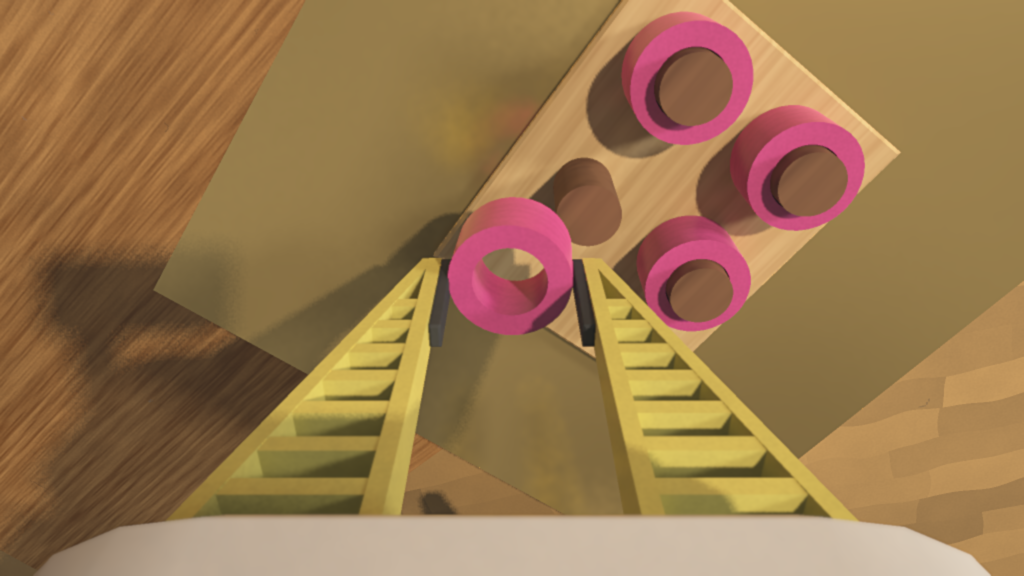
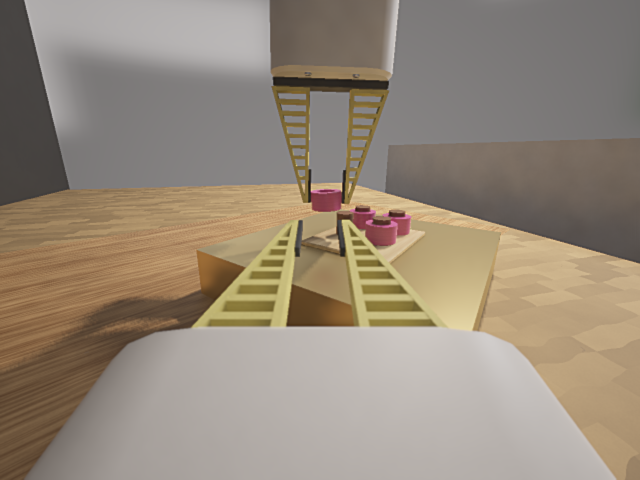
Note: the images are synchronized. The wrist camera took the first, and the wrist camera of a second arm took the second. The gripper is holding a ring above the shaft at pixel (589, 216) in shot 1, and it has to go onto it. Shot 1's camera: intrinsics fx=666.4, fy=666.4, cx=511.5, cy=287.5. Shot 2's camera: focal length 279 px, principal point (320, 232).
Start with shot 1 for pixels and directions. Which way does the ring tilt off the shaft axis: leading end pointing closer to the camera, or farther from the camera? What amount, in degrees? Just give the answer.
0°
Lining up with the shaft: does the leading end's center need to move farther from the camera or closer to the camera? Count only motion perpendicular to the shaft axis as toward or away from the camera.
closer
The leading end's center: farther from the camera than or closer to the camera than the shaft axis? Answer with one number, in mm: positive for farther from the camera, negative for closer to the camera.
4.9
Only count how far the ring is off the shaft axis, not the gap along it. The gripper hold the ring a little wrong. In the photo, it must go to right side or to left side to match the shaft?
Right side
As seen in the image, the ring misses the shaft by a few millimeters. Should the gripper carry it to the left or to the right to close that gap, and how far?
To the right, 17.8 mm
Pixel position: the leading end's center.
(514, 250)
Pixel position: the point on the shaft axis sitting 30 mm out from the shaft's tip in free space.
(601, 276)
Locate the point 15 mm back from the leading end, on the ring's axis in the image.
(510, 280)
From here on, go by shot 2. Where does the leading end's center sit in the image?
(326, 208)
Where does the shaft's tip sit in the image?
(345, 212)
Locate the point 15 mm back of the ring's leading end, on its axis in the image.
(325, 191)
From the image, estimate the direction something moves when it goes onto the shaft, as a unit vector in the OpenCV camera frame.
[-0.01, 0.96, 0.28]
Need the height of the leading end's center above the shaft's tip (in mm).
4.6 mm
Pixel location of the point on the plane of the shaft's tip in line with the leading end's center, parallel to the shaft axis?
(326, 213)
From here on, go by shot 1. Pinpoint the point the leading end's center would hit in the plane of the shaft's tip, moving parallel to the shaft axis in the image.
(515, 241)
